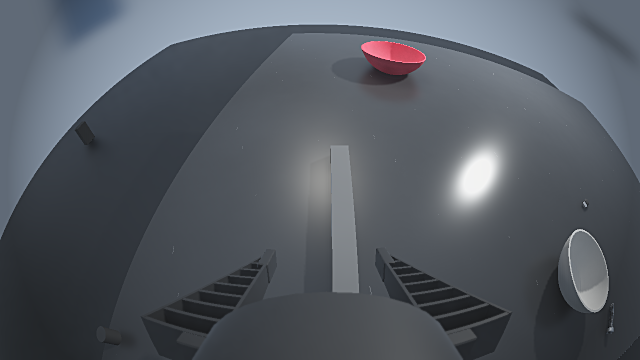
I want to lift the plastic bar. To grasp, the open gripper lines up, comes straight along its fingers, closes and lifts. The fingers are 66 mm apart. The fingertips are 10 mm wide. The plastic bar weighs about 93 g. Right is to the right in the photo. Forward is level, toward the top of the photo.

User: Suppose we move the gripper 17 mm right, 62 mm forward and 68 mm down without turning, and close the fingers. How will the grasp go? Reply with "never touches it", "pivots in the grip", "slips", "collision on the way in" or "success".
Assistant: success
